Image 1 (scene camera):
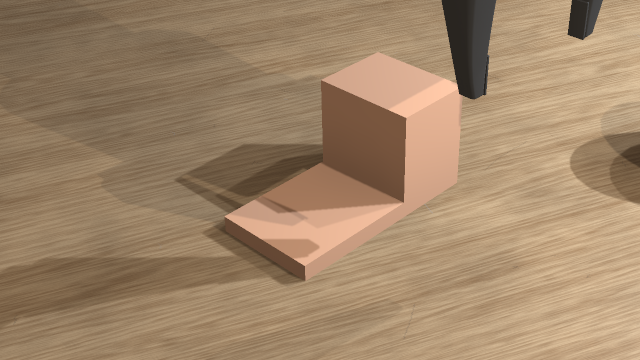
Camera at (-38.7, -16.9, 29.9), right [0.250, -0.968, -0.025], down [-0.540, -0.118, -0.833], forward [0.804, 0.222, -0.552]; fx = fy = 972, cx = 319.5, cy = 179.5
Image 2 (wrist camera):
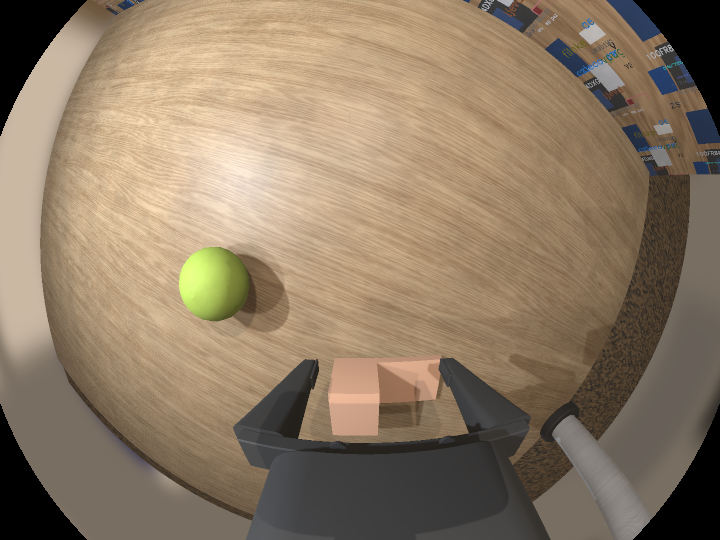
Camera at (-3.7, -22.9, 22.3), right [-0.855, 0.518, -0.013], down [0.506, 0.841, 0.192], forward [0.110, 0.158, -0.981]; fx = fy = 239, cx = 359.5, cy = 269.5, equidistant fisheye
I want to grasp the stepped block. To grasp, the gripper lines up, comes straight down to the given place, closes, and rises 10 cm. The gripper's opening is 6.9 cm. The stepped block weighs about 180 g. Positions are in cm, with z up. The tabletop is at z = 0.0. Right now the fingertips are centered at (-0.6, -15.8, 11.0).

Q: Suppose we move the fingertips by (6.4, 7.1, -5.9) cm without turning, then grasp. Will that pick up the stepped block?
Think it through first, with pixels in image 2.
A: Open fingertips: (318, 408) and (389, 410)
Their height above the table: 5.0 cm
Way in: clear.
The fingers overlap it by 1.0 cm from their tips.
Width at the pads: 4.4 cm
Once gripped, the pads press on it head-on.
Weight: about 180 g
Center of mass: (366, 393), 1.4 cm horizontally from the middle of where it's gripped
The pads can hold that.
Answer: Yes.
